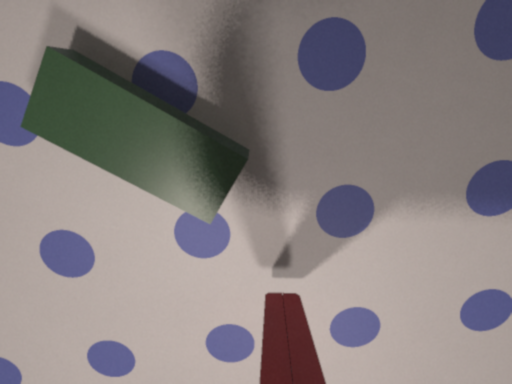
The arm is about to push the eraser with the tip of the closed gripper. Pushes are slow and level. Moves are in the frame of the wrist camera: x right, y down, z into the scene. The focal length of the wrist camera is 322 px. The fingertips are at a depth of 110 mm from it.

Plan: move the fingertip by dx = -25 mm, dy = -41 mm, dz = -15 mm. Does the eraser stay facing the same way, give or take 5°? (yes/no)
no
